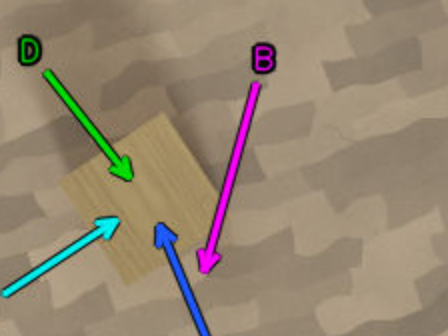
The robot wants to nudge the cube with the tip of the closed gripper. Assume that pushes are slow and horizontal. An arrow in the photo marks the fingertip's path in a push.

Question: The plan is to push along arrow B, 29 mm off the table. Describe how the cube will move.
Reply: It slides, and turns clockwise by about 35° (seen from above).
